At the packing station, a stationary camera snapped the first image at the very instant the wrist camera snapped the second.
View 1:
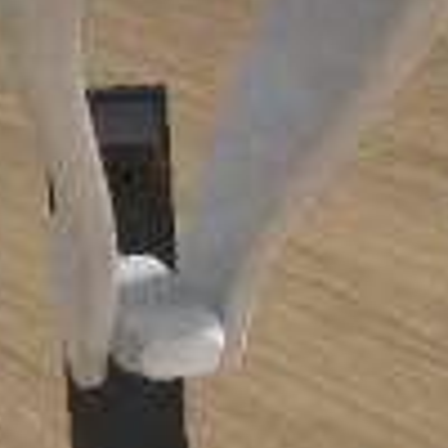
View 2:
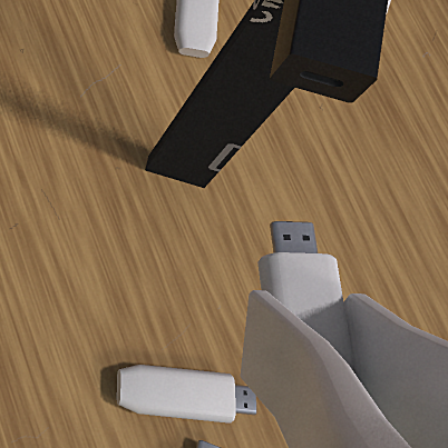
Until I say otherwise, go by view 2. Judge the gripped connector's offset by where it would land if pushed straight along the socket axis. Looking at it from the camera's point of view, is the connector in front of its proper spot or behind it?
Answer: behind
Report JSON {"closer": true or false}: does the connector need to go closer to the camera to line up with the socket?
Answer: {"closer": true}
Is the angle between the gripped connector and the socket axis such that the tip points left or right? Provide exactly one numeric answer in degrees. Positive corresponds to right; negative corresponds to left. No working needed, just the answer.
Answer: -15.7
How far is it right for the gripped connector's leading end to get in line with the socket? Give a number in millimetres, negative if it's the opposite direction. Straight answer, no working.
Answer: 1.1
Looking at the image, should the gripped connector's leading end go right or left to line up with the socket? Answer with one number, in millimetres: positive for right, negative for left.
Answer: 1.1
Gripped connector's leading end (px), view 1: (100, 266)
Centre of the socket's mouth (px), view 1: (103, 179)
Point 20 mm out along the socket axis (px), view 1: (99, 218)
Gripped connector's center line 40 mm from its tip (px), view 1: (181, 356)
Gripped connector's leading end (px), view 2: (291, 223)
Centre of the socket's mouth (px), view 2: (321, 79)
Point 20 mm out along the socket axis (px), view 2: (307, 167)
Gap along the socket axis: 30.4 mm
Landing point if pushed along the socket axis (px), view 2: (314, 88)
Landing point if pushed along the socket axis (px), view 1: (106, 204)
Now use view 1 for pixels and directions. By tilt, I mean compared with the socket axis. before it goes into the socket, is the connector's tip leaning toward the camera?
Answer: no
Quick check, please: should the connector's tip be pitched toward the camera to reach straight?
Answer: Yes
